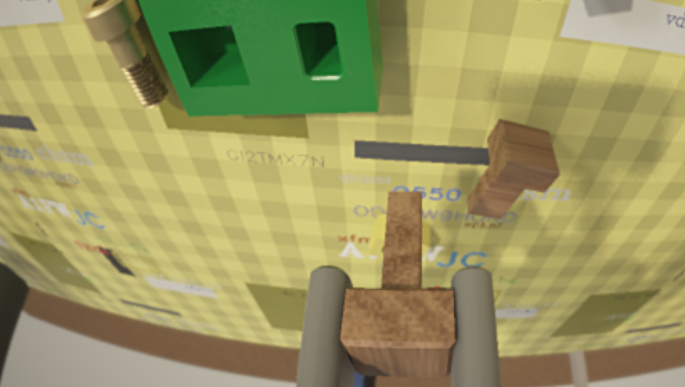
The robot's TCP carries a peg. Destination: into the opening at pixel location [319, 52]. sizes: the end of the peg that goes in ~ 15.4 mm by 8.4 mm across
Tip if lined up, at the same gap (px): (295, 131)
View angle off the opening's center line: 36.9 degrees
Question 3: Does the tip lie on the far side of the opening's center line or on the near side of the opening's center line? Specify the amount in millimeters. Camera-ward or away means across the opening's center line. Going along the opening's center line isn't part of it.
Far side, 23.9 mm
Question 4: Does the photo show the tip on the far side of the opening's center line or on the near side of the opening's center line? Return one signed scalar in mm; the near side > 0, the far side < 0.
-23.9
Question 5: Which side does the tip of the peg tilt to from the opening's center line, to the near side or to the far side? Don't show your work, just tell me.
Far side
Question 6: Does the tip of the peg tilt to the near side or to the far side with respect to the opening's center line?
Far side
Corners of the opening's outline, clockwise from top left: (294, 25), (333, 23), (342, 77), (306, 78)
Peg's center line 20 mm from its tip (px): (403, 277)
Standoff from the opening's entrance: 29.8 mm
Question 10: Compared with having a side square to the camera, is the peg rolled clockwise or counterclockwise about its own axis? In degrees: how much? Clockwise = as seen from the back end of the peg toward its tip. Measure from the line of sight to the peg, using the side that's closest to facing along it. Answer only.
Counterclockwise, 3.6 degrees
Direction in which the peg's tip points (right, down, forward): [0.01, -0.66, 0.76]
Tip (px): (406, 210)
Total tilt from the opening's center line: 3.8 degrees
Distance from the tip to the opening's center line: 37.2 mm
